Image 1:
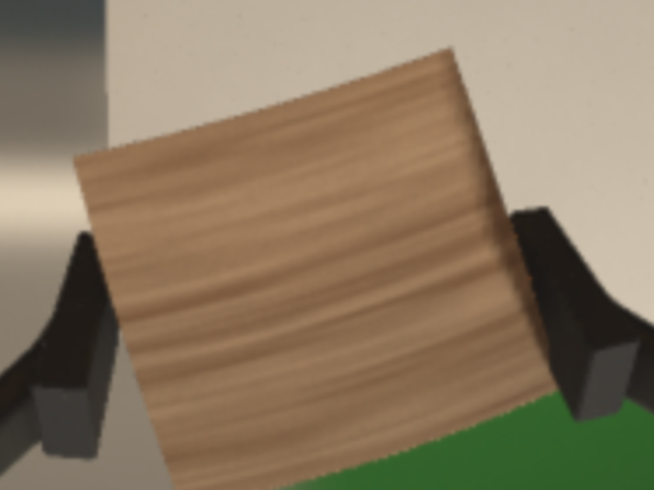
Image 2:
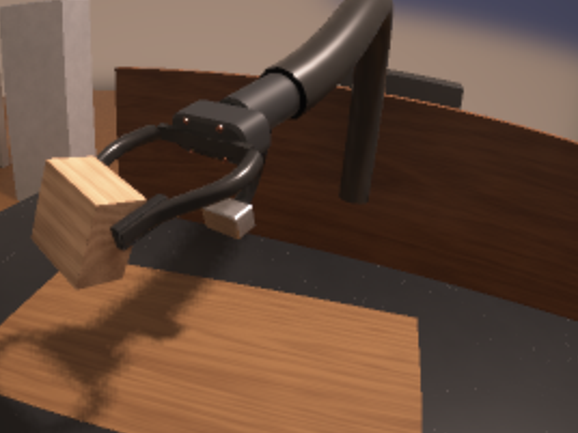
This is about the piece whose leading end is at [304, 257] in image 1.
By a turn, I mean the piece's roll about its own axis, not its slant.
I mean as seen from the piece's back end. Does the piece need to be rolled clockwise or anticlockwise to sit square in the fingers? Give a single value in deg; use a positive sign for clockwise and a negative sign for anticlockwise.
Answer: 15

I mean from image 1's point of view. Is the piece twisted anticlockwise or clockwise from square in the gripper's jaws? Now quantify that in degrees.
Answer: 15° anticlockwise

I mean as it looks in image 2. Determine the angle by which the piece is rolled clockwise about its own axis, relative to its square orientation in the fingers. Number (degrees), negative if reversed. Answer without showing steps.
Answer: 15

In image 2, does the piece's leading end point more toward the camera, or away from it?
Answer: toward

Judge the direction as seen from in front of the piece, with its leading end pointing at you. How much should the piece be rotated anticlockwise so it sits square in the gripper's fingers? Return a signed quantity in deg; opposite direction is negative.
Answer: 15
